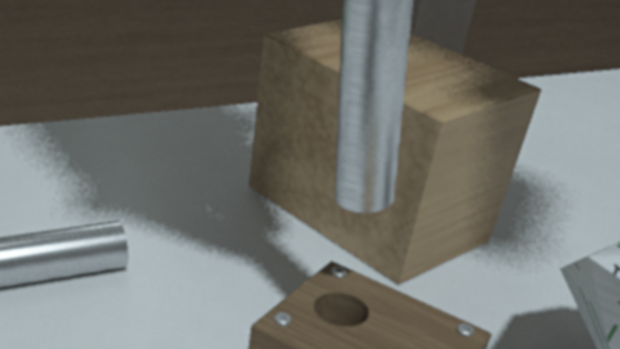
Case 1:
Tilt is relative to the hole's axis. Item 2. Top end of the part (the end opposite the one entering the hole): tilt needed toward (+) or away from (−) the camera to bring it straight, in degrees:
-4.7°
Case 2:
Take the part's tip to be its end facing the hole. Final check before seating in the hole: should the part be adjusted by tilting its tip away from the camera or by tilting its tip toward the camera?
It should be adjusted by tilting its tip 4.7° toward the camera.
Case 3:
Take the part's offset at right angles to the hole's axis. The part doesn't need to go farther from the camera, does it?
No, it doesn't.
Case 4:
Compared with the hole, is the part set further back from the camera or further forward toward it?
Further back
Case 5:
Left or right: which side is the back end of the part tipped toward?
Left
